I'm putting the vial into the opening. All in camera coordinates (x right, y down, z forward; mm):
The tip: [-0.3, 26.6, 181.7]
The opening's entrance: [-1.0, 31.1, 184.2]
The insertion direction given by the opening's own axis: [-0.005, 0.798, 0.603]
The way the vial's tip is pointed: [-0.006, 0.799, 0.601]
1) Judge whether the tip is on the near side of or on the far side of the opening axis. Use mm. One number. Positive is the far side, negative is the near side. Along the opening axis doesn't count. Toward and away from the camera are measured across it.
0.8
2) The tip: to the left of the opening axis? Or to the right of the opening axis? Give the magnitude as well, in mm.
right, 0.6 mm
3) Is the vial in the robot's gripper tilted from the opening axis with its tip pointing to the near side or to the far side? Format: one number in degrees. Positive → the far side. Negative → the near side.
0
